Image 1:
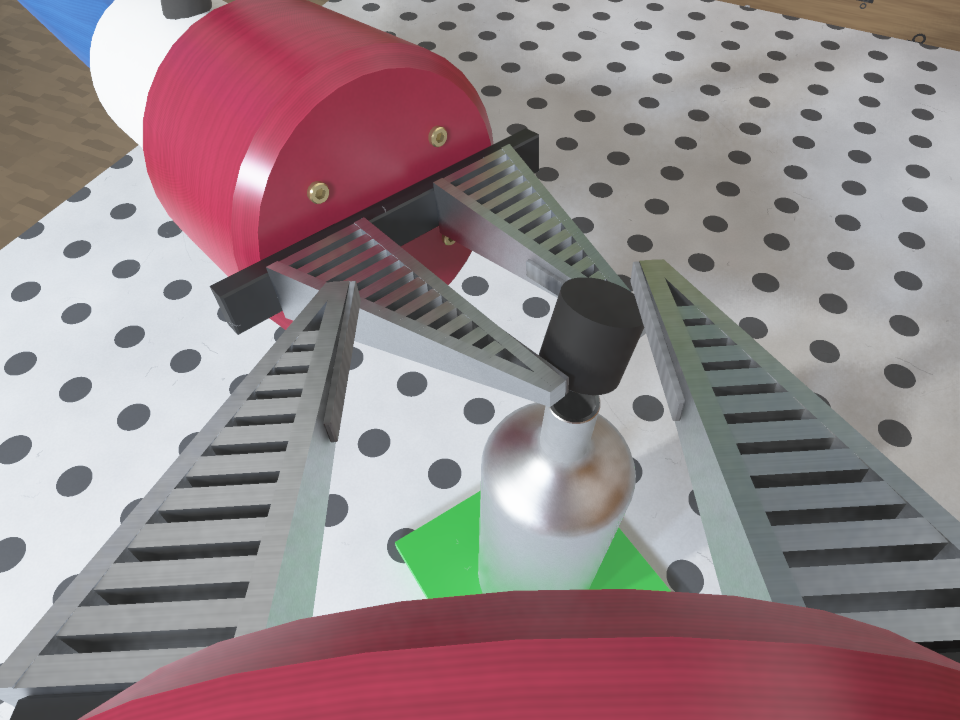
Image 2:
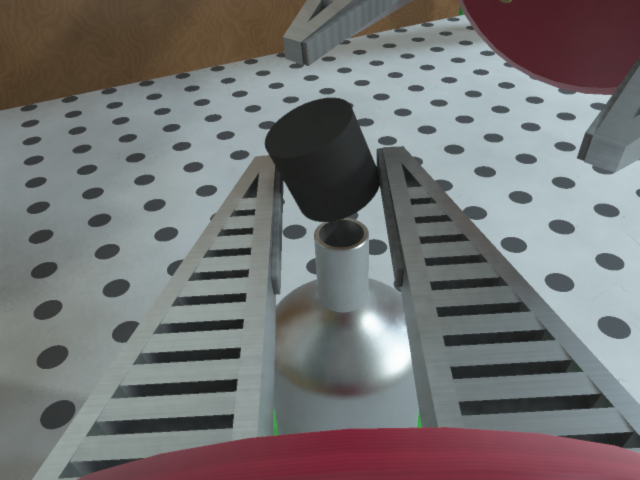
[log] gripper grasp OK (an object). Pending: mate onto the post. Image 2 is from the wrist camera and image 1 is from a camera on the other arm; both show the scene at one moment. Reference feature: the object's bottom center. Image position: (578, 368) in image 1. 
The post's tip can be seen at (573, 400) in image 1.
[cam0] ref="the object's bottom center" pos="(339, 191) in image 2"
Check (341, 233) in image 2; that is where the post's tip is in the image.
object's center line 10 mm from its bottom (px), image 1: (594, 327)
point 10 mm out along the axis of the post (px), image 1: (580, 372)
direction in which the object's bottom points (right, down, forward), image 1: [-0.21, 0.78, 0.59]
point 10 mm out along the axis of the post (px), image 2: (340, 192)
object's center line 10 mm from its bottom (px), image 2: (320, 151)
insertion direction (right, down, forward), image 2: [0.05, 0.79, 0.61]
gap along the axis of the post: 0.0107 m
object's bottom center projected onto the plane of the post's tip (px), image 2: (340, 235)
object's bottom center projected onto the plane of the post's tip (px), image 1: (572, 397)

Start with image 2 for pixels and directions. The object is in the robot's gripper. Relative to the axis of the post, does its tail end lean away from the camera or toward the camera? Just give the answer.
toward

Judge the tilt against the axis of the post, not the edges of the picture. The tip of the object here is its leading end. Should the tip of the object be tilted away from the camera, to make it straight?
No

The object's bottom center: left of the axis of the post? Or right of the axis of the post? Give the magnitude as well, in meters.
0.0001 m left

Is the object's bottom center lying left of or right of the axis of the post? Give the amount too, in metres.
0.0001 m left

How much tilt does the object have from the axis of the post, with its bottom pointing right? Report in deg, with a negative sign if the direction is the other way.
19

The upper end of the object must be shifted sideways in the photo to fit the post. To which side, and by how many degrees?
Right, 19°

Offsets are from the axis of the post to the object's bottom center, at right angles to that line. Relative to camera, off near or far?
Near
